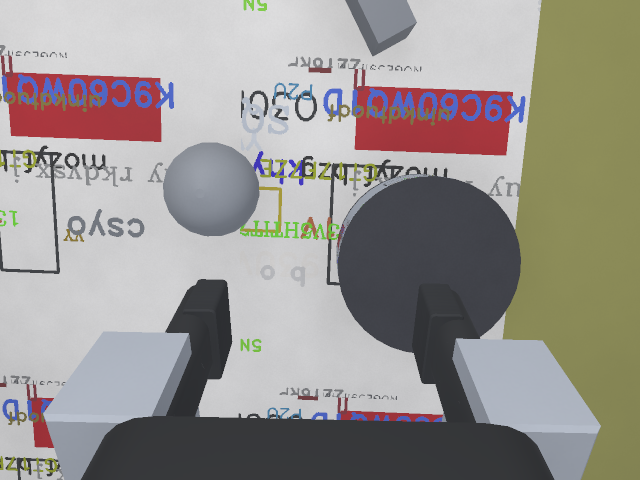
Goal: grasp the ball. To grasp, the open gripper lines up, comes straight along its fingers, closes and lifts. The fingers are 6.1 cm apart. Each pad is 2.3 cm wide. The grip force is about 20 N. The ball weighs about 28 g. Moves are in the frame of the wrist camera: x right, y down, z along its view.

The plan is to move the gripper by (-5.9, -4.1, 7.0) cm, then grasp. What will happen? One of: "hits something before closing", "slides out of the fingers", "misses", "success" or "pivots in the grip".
success

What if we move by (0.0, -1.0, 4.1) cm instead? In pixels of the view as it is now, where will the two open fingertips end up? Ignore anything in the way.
(248, 273) and (394, 275)

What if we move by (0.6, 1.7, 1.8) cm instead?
(256, 352) and (421, 355)

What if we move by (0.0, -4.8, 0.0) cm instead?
(230, 168) and (415, 171)
